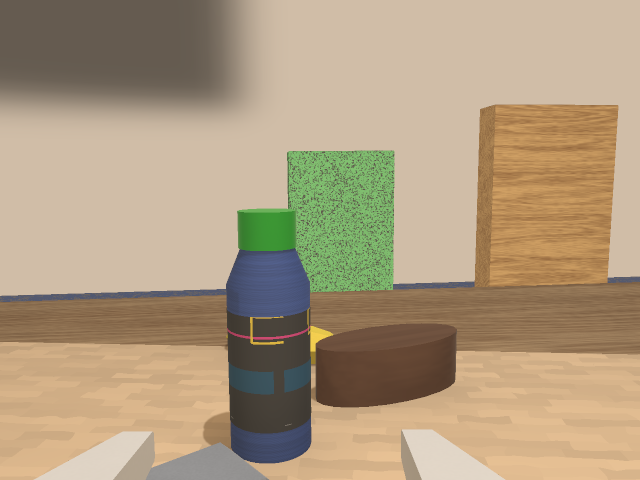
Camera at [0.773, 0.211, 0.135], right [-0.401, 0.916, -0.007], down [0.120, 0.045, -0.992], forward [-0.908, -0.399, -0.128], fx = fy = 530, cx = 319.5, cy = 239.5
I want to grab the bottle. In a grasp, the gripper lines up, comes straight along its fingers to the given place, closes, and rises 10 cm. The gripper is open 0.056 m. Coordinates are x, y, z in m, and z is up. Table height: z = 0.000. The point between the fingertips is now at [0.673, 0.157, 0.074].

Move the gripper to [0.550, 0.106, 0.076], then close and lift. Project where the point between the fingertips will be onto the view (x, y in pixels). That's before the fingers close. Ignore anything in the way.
[306, 297]

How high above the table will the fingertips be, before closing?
0.076 m

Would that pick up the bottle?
No.

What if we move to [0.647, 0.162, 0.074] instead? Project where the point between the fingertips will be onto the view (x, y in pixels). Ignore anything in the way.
[343, 402]

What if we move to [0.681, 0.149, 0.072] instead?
[228, 461]

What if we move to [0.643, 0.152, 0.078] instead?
[313, 376]

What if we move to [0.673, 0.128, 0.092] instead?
[171, 352]

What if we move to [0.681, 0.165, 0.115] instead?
[291, 277]

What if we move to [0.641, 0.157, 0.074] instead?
[334, 390]

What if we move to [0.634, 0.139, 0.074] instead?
[286, 373]
